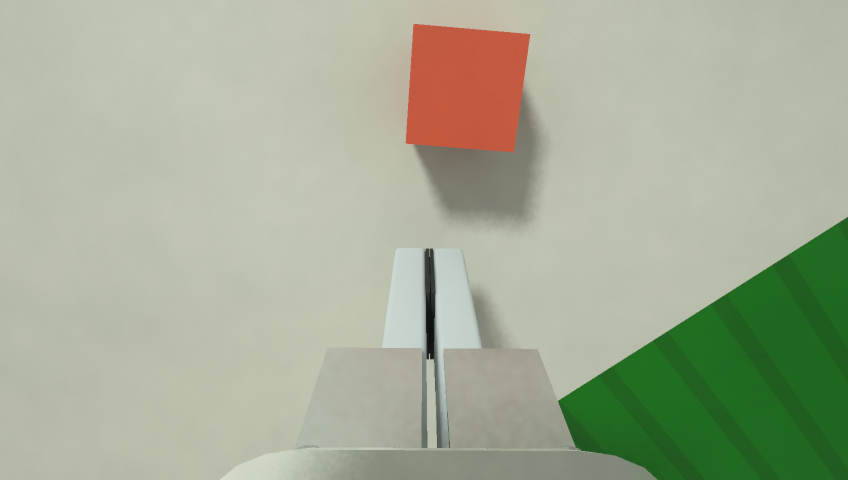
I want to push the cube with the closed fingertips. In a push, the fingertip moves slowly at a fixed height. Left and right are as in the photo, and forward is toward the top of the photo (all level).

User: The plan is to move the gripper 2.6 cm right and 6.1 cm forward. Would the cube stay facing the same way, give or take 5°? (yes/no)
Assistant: no
